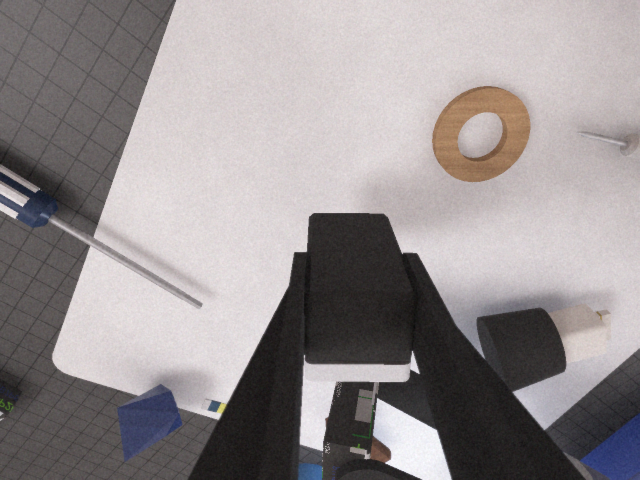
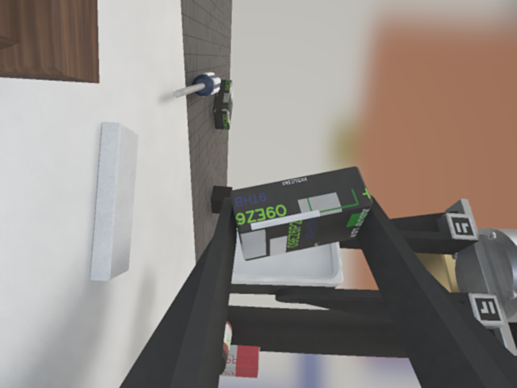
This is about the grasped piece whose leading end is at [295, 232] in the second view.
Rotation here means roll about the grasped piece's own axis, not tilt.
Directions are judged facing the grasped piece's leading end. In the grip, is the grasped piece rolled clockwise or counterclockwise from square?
Clockwise

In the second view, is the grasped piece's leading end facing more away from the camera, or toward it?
Away

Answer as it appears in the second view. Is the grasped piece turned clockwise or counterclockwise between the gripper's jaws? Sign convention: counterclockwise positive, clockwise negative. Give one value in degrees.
11.6

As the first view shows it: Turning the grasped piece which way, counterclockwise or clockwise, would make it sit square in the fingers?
Counterclockwise
